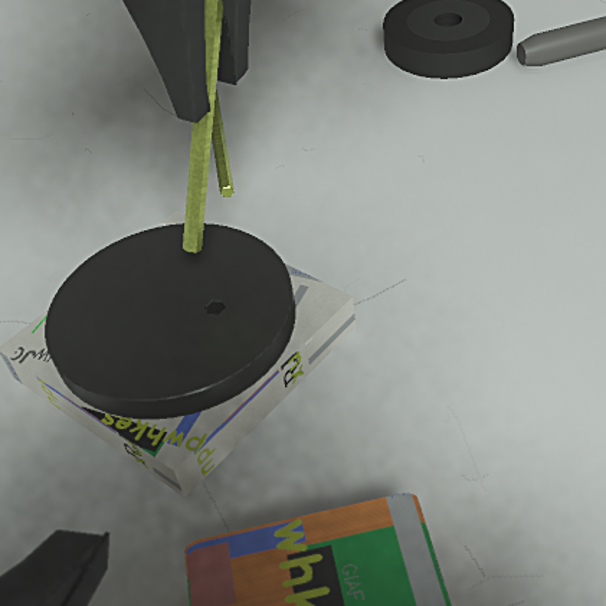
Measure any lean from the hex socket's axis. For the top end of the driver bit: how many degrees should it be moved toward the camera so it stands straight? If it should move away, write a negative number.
+16°
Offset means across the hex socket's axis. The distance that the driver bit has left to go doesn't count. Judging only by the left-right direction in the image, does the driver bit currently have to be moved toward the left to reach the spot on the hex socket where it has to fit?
No
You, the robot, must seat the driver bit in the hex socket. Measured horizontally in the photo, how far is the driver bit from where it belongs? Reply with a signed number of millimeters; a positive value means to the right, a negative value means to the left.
-1.6 mm
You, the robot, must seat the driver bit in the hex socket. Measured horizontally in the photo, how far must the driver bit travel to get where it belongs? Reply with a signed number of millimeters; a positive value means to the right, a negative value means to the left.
+1.6 mm
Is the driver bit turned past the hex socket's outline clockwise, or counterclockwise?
counterclockwise
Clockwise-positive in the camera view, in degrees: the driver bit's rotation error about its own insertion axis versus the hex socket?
-12°
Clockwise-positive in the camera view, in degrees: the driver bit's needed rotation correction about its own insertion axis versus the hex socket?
12°
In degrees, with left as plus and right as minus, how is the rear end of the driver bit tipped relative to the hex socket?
-19°
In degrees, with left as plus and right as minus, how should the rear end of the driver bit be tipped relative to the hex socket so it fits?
+19°
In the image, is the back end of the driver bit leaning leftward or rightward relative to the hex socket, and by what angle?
Rightward, 19°
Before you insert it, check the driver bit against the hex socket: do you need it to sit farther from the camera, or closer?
Closer
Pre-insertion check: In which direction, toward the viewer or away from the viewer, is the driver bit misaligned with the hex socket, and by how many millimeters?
Away from the viewer, 8.5 mm
